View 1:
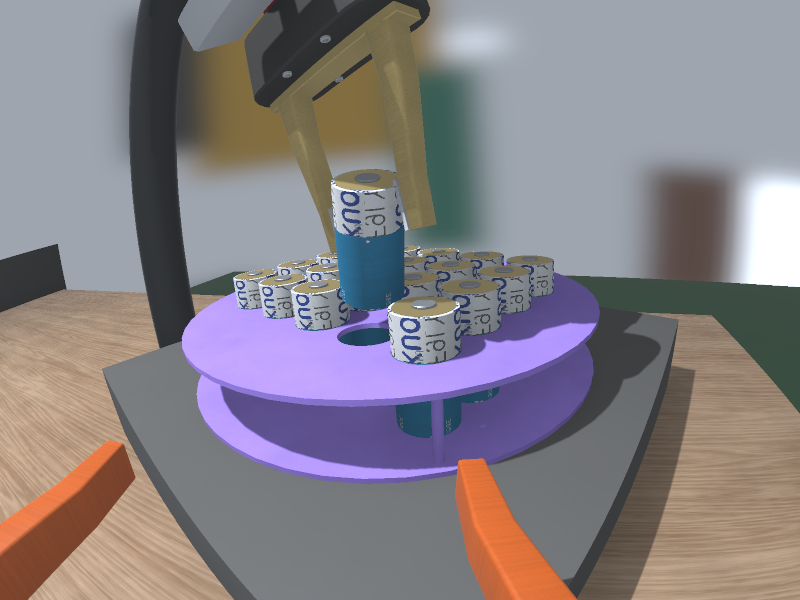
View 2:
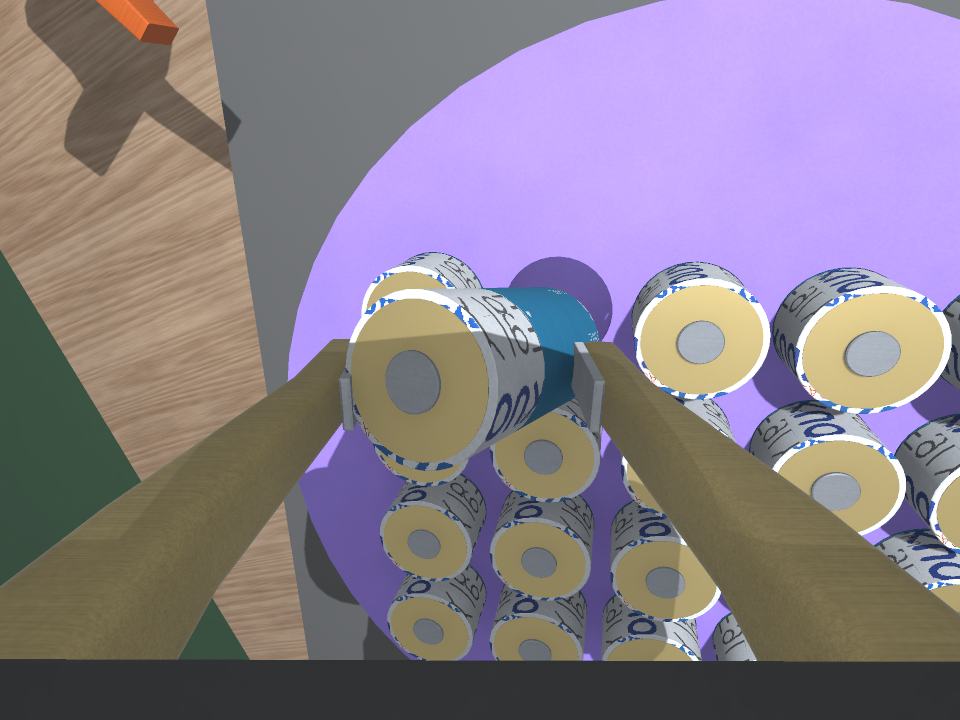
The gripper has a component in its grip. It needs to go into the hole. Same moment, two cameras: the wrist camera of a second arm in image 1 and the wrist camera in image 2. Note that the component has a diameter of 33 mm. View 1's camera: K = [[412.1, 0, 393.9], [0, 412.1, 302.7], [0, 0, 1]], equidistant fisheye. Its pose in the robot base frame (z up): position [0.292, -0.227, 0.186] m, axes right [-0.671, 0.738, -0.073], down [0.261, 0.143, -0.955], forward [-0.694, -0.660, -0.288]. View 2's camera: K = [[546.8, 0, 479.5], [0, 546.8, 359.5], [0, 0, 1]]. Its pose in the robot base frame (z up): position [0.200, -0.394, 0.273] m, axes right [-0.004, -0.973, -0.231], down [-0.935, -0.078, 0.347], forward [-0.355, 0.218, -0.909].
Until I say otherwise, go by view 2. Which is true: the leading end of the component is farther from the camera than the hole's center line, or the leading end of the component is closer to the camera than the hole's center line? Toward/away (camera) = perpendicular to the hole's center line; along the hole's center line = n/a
farther

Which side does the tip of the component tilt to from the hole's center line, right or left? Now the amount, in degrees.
right, 18°

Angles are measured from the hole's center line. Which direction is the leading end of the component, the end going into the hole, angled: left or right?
right

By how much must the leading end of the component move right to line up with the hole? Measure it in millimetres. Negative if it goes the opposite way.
0.2

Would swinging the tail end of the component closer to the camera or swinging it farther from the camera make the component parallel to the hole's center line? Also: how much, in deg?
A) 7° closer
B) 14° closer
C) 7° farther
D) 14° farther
C

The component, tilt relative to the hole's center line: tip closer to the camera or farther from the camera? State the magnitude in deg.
farther, 7°
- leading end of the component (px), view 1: (372, 292)
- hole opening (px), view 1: (368, 333)
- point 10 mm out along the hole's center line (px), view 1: (366, 315)
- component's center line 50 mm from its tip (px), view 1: (368, 201)
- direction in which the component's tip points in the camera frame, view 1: [0.01, 0.81, 0.58]
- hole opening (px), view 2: (556, 310)
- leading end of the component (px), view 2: (541, 347)
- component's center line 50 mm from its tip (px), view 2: (446, 373)
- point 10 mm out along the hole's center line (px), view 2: (553, 319)
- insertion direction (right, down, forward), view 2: [0.23, -0.35, 0.91]
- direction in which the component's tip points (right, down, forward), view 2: [0.47, -0.12, 0.87]
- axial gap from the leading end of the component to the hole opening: 22.1 mm
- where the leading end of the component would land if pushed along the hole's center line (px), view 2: (550, 324)
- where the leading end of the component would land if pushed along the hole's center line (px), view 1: (376, 331)

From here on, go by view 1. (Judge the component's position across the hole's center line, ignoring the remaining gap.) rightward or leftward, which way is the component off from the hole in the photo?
rightward
